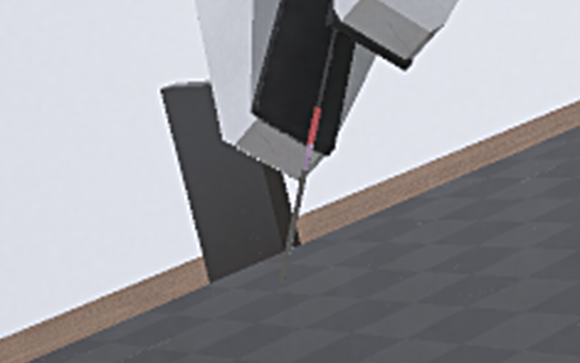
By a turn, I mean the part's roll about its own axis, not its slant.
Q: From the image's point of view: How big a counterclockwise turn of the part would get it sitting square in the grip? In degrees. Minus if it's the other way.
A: -24
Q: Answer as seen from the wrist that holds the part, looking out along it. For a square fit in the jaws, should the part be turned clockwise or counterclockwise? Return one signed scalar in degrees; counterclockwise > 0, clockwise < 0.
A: 24
